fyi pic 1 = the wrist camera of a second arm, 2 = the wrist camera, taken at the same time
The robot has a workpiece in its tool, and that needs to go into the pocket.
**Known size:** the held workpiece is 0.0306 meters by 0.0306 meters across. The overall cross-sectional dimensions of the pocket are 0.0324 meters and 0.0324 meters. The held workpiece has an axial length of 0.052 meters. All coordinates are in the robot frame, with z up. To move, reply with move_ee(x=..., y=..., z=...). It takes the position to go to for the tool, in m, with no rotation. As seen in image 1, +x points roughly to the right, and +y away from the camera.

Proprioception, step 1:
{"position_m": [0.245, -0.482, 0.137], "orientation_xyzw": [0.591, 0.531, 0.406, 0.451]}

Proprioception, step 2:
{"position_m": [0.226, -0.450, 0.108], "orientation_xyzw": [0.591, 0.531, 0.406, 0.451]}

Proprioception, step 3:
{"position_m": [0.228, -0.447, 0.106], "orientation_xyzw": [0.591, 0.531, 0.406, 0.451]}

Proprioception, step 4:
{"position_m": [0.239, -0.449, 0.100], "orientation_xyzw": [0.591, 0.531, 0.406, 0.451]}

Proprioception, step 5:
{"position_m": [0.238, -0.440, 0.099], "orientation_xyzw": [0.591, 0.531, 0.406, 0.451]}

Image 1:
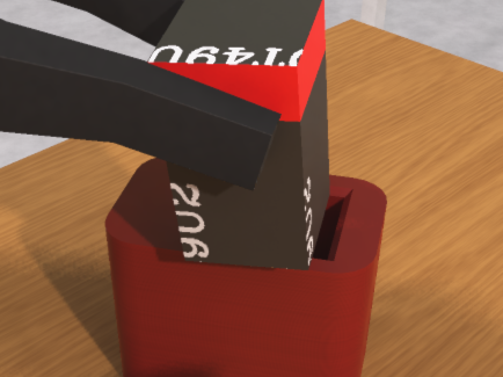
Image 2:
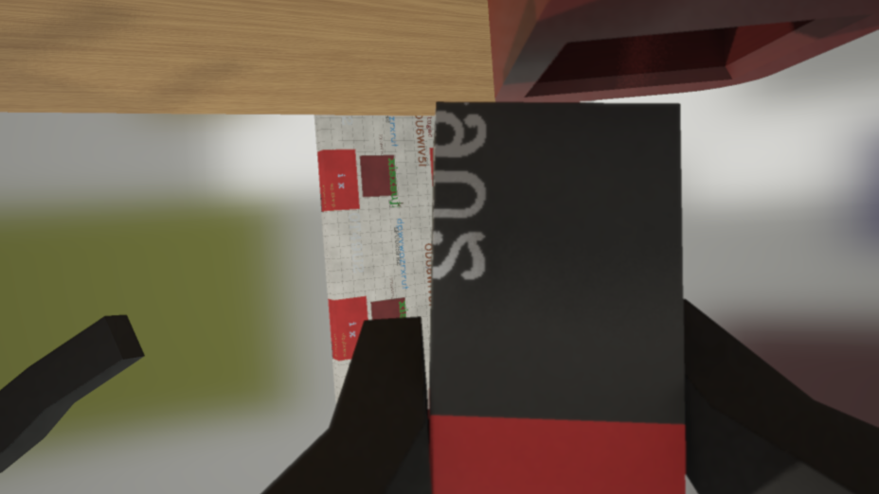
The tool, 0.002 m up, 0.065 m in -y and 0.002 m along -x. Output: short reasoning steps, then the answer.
Now at [0.238, -0.440, 0.099]
Move by [-0.002, -0.065, 0.002]
x: 0.238 - 0.002 = 0.236
y: -0.440 - 0.065 = -0.505
z: 0.099 + 0.002 = 0.101
Answer: move_ee(x=0.236, y=-0.505, z=0.101)

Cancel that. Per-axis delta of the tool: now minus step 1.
[-0.007, 0.042, -0.038]

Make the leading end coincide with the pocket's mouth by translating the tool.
move_ee(x=0.241, y=-0.421, z=0.091)
